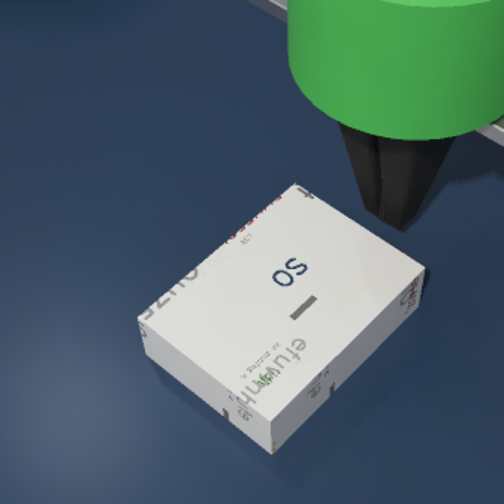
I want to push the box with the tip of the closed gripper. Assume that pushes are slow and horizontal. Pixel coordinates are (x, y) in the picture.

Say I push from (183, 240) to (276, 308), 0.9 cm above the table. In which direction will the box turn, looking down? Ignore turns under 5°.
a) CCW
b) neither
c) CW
b
